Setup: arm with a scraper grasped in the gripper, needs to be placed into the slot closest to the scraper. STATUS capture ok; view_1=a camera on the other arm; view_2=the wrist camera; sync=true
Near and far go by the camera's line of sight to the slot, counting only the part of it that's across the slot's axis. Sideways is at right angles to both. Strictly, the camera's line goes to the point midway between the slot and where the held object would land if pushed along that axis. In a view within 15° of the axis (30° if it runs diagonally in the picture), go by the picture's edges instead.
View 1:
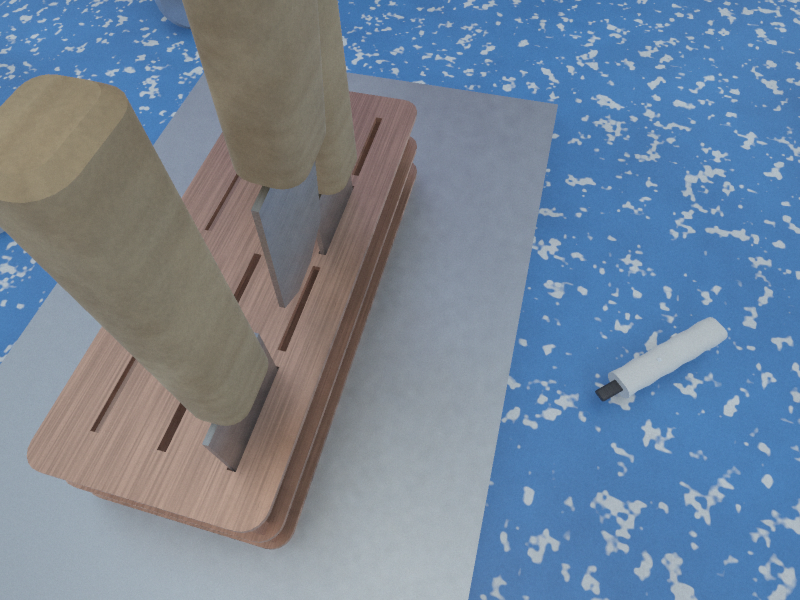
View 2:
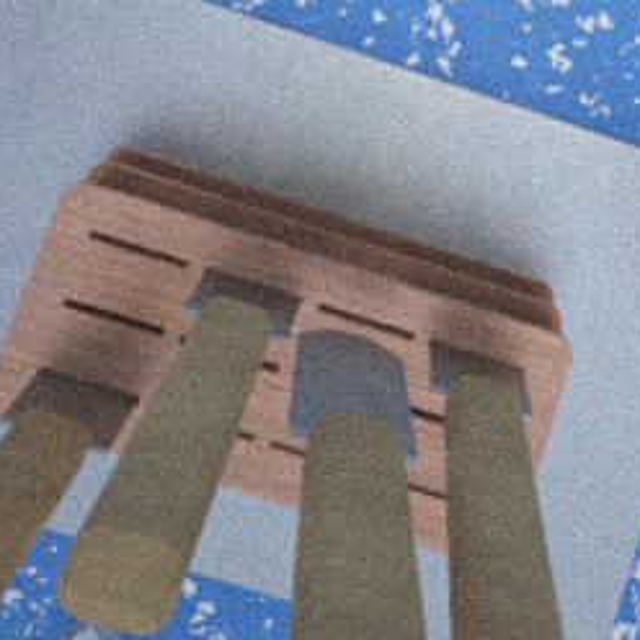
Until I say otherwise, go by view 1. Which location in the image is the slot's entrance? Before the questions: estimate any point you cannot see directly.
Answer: [299, 306]

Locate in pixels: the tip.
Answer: [303, 275]

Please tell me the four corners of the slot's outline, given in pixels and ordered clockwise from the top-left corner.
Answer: [312, 265], [320, 267], [285, 351], [277, 349]

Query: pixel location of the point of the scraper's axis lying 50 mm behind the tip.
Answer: [280, 148]

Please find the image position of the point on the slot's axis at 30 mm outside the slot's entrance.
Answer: [276, 241]

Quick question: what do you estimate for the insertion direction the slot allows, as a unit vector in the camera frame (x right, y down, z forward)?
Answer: [0.03, 0.52, 0.85]

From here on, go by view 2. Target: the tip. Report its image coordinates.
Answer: [351, 334]

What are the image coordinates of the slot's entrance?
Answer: [365, 322]

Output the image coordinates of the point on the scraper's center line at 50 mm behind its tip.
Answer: [353, 450]

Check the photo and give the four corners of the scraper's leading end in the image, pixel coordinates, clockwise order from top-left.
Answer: [333, 328], [368, 337], [368, 340], [332, 331]

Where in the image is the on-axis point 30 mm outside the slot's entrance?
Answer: [355, 392]

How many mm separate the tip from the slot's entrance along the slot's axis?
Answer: 10.9 mm

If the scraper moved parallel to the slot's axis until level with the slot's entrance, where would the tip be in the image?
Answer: [354, 311]

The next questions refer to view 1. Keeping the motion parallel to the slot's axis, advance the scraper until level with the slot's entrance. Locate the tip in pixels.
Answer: [310, 296]

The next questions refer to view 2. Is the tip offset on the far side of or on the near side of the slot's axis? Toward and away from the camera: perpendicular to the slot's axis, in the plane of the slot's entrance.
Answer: Near side

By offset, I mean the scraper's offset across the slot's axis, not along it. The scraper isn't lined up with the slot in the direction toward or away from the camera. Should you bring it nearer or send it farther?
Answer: Farther

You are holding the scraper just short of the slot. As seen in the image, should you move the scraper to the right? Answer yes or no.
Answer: Yes

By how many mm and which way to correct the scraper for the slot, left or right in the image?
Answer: 3.4 mm right

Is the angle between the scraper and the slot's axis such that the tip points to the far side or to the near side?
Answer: Far side

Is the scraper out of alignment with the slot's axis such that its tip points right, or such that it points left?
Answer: Left

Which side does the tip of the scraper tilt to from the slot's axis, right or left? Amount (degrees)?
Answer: Left, 5 degrees

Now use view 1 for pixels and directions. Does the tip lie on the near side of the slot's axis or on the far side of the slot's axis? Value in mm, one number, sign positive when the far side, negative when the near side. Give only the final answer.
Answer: 2.1

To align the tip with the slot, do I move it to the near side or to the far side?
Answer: Near side

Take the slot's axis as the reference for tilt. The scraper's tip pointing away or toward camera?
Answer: away

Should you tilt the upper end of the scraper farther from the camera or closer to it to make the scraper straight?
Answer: farther
